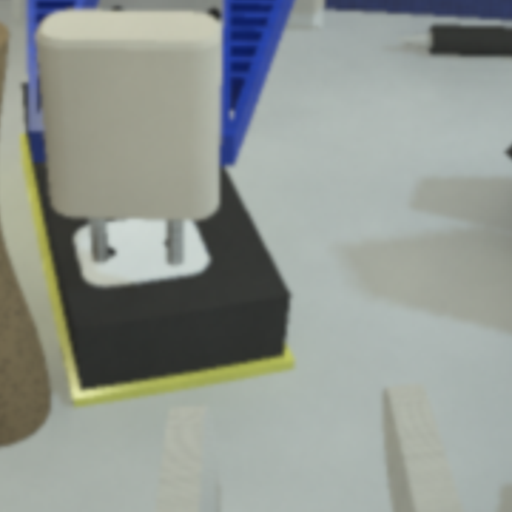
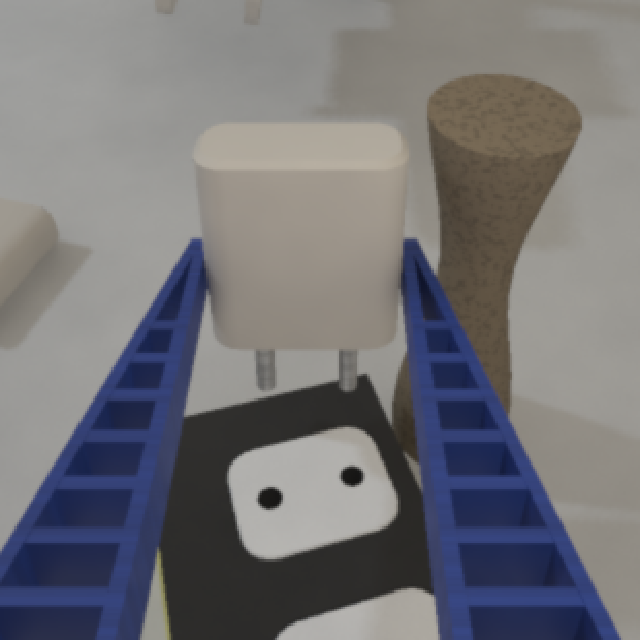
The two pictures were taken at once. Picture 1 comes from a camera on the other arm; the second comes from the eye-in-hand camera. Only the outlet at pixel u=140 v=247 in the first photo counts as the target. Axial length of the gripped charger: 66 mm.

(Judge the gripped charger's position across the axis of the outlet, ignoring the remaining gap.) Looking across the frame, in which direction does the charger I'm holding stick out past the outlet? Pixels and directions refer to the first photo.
To the left.

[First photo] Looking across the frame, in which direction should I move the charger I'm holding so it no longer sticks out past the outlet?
To the right.

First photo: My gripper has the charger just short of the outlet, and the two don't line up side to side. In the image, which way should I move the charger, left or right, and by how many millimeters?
Right, 0.8 mm

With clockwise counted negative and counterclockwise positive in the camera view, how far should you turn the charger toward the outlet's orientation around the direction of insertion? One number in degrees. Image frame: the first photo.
+17°

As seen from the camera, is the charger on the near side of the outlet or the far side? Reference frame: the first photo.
near

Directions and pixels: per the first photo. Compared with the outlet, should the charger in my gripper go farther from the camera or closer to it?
It should go farther from the camera.
